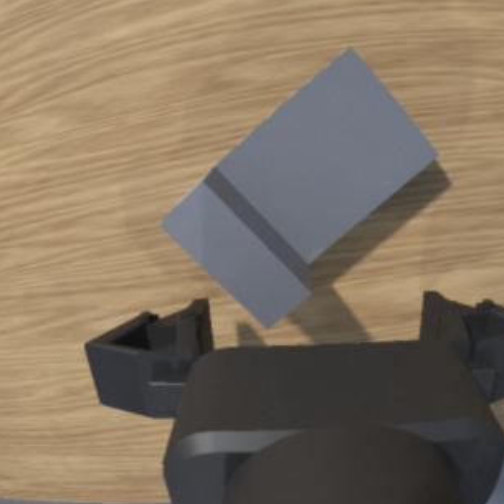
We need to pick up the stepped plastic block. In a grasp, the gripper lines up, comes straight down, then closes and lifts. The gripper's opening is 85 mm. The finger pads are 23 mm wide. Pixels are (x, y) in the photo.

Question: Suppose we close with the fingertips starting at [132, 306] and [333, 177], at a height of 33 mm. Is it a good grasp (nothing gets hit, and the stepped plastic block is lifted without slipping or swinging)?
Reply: Yes
